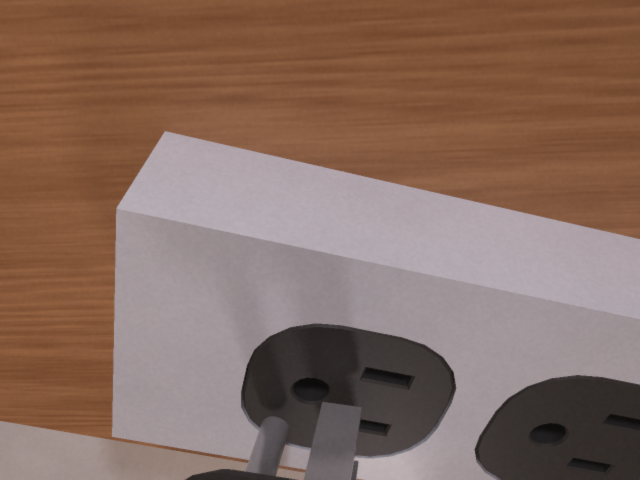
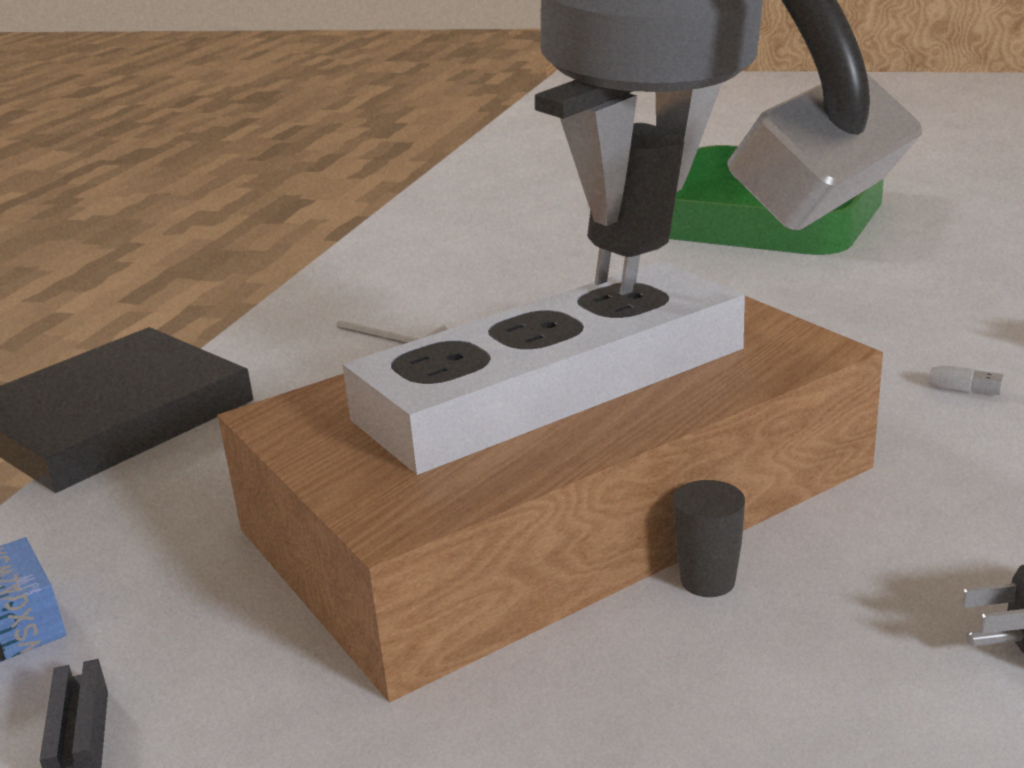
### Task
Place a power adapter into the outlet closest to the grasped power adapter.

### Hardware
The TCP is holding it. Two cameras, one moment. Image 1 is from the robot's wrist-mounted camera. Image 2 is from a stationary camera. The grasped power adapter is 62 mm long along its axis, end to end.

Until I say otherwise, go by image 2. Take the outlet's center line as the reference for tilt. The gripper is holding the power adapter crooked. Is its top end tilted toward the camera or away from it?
away

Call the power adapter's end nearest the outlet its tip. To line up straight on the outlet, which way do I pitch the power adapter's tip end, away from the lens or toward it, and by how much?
Away from the lens, 2°

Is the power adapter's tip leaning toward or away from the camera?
It's leaning toward the camera.

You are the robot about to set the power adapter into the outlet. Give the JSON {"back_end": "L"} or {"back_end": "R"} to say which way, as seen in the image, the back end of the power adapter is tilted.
{"back_end": "R"}

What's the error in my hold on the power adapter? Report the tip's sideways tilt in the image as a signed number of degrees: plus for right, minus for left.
-9°

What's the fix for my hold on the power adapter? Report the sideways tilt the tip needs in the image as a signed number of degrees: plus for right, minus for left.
9°

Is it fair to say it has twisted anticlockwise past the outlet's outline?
Yes

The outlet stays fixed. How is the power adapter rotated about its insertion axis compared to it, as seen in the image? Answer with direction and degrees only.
counterclockwise 13 degrees

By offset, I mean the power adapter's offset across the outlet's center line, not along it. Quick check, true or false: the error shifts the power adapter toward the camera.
False
